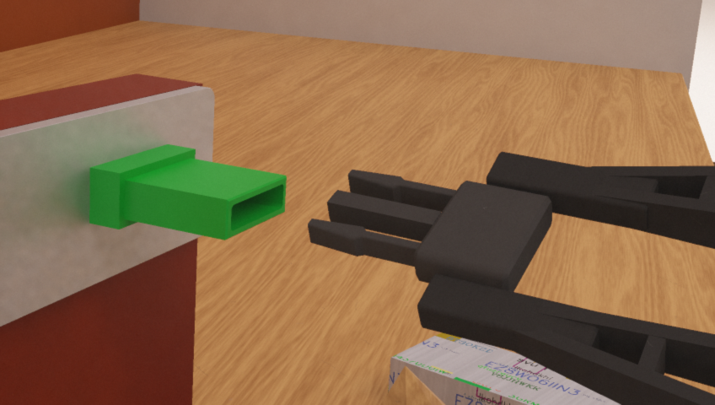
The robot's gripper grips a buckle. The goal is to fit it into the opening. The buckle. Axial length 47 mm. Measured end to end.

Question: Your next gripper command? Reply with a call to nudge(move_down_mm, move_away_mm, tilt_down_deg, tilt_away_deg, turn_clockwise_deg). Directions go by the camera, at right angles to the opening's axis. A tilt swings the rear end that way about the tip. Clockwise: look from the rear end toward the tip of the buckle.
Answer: nudge(3.5, 1.8, -1, 2, 24)
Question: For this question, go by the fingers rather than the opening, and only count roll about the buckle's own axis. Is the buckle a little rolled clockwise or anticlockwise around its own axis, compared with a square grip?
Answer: Clockwise
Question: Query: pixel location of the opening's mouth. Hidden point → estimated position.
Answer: x=258, y=206
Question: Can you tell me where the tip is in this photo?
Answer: x=332, y=205
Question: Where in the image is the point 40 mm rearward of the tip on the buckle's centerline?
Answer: x=500, y=241
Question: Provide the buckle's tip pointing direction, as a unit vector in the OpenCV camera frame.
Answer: [-0.89, -0.19, 0.42]
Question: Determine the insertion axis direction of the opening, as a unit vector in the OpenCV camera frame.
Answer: [-0.91, -0.17, 0.38]
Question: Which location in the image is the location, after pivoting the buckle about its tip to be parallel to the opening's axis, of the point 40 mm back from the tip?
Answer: x=503, y=237
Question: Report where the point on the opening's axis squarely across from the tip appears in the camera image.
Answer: x=332, y=221
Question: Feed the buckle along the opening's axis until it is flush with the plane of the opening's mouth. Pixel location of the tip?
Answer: x=257, y=191
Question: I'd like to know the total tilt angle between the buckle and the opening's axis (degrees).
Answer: 3°
